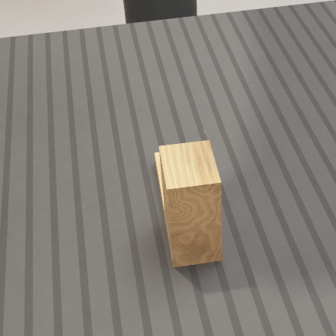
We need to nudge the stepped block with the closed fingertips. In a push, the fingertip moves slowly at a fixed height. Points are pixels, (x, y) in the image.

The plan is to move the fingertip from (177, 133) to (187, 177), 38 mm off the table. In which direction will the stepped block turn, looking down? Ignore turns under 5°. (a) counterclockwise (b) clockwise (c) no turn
c
